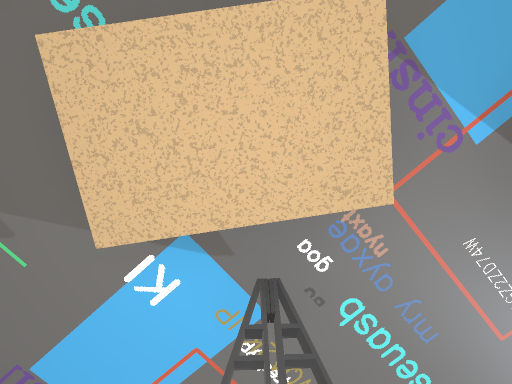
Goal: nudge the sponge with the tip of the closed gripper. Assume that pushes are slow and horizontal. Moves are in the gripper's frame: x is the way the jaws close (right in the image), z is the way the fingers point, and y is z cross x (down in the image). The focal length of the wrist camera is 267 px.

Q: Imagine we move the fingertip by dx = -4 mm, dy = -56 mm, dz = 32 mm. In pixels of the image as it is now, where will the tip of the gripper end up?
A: [259, 138]

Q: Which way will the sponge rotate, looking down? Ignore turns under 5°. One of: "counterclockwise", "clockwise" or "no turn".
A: counterclockwise

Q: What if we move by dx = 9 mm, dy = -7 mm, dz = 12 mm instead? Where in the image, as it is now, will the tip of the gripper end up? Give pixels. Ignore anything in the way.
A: [285, 252]

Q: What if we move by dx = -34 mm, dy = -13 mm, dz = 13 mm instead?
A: [193, 243]
